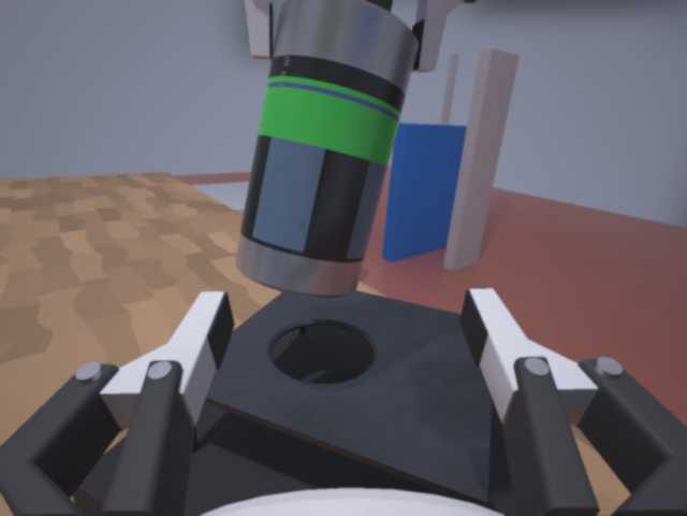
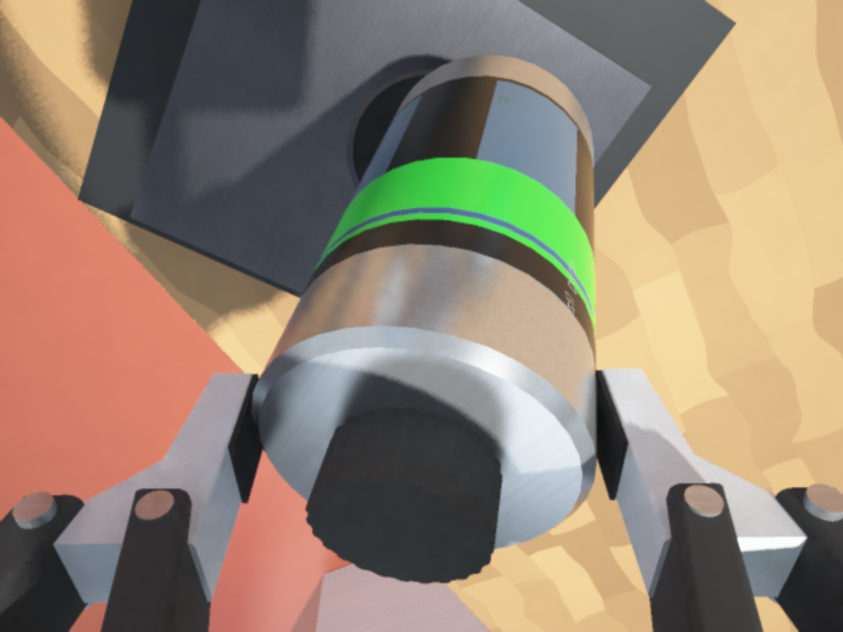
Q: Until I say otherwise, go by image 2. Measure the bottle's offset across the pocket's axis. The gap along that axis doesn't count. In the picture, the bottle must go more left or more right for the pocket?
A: More left
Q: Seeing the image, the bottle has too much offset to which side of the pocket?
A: The right
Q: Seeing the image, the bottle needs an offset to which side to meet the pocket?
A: The left
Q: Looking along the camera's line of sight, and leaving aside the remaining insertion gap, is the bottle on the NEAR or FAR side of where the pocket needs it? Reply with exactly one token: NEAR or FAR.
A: NEAR
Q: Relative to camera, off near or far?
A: Near
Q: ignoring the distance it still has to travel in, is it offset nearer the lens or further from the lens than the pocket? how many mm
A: nearer the lens, 17 mm
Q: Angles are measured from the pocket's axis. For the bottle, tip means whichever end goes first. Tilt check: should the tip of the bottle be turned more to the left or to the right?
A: left
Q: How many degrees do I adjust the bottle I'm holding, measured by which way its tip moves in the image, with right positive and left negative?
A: -12°
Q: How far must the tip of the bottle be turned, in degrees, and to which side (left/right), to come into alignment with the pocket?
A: 12 degrees, left
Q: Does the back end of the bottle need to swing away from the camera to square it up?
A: No
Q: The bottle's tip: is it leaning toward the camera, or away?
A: toward
